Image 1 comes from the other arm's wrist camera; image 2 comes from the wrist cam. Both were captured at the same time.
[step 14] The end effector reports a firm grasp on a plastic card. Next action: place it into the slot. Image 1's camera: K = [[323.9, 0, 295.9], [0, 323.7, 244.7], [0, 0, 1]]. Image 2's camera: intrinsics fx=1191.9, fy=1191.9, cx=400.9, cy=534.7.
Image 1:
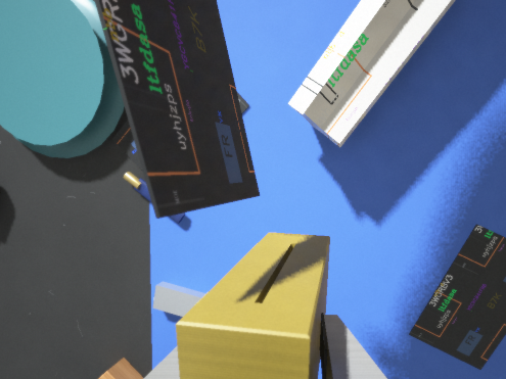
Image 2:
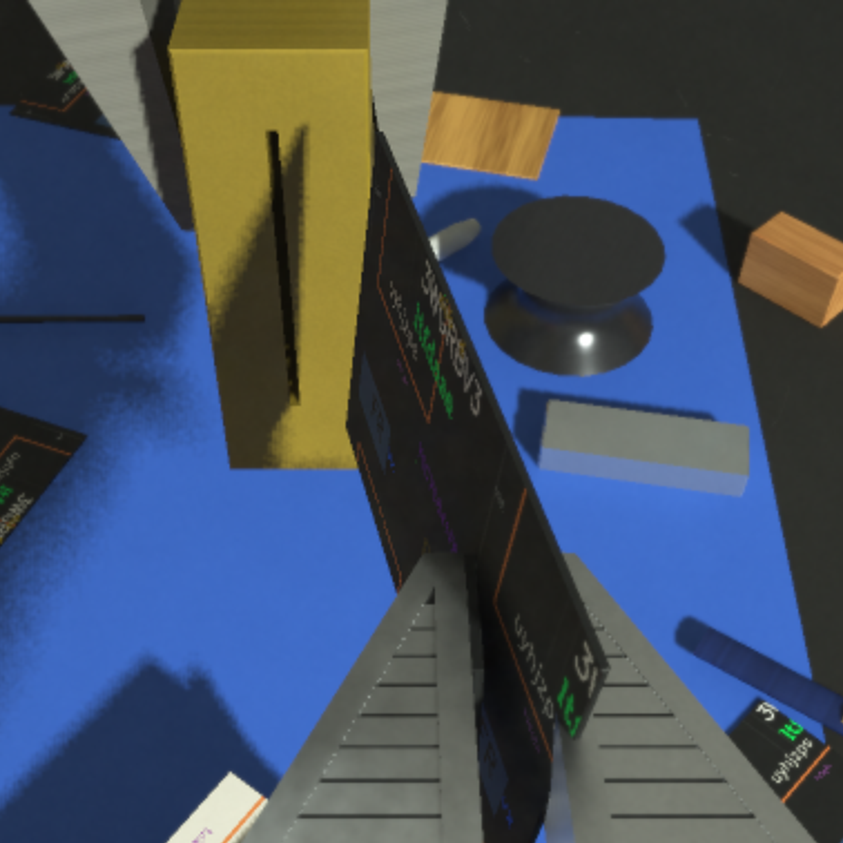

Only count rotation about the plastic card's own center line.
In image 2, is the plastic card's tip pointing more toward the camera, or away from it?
Away
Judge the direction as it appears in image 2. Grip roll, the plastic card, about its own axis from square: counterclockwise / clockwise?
Clockwise
